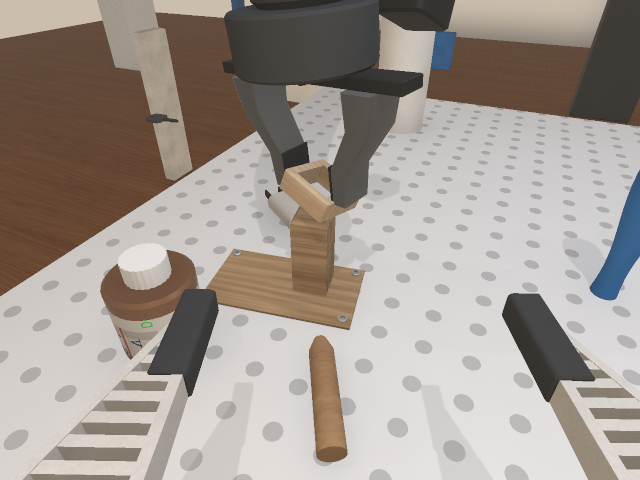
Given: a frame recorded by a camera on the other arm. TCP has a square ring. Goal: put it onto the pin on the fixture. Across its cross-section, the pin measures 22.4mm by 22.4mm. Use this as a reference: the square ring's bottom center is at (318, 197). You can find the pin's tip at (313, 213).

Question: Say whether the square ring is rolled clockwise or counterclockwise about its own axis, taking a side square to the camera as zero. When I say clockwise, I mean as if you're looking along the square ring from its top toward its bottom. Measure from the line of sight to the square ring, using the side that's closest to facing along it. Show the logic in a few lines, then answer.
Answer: Across its bottom, its midline runs from (298, 180) to (338, 215)
Square to the camera, that would run from (291, 186) to (344, 208)
So it's rolled about 30° clockwise
Final answer: clockwise
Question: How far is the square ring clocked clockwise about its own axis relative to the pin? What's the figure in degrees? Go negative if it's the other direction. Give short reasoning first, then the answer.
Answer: Across its bottom, its midline runs from (298, 180) to (338, 215)
Matched to the pin, that would run from (291, 185) to (344, 209)
So it's rolled about 28° clockwise
Final answer: +28
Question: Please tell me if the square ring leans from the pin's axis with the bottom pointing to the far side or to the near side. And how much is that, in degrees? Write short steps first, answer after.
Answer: Bottom at (318, 197)
10 mm back along its center line: (323, 183)
If it were straight, that would be at (318, 182)
The difference has a component of 0.6 px to the near side
At about 0.85 px/mm, that's 0.6 / 0.85 = 0.7 mm
Its top leans asin(0.7 / 10) = 4° that way, so its bottom points to the far side
Final answer: far side, 4°
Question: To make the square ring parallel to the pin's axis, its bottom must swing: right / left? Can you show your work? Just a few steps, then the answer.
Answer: Bottom at (318, 197)
10 mm back along its center line: (323, 183)
If it were straight, that would be at (318, 182)
The difference has a component of 5.7 px right
At about 1.77 px/mm, that's 5.7 / 1.77 = 3.2 mm
Its top leans asin(3.2 / 10) = 19° that way, so its bottom points left
Final answer: right
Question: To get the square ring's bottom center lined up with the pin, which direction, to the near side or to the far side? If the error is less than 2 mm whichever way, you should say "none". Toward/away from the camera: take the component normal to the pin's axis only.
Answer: none
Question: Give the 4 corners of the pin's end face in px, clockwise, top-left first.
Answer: (302, 203), (332, 207), (324, 224), (293, 219)
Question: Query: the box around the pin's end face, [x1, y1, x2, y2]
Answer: [293, 203, 332, 224]
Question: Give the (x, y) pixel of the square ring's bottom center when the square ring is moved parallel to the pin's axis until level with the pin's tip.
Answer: (318, 214)
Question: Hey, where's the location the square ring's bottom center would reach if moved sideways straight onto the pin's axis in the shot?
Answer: (313, 197)
